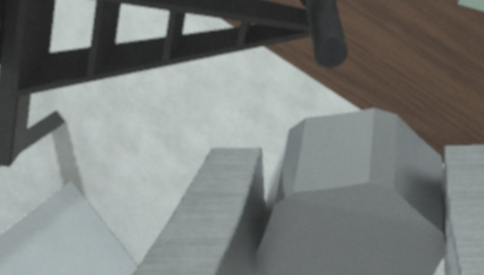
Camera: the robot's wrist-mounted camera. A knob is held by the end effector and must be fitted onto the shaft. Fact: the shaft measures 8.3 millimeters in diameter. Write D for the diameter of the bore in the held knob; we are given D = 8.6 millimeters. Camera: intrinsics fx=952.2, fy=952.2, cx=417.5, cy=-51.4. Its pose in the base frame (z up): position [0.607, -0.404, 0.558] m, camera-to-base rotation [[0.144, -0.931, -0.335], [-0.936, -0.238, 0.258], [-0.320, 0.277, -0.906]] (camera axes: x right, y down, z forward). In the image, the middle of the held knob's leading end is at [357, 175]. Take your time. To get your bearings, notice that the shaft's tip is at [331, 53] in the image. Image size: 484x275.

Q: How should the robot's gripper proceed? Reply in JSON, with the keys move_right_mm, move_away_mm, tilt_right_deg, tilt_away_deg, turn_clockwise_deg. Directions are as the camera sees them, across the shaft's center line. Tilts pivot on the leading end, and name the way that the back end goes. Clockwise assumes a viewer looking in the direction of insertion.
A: {"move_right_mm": -0.3, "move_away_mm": 2.5, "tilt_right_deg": 11, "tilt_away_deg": -8, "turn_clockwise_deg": 0}

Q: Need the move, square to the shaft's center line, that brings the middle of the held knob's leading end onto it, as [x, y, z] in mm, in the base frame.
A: [-2.5, -0.4, -0.1]

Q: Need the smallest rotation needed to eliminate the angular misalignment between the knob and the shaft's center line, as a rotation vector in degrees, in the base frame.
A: [9, 10, 5]

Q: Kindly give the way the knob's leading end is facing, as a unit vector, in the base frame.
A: [0.15, 0.34, -0.93]

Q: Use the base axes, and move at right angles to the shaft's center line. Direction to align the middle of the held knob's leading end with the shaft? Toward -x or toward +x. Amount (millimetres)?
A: 2 mm -x
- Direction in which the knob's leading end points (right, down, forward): [0.00, -0.48, 0.88]
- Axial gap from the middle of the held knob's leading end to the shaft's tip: 58 mm
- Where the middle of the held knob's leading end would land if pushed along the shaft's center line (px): [330, 44]
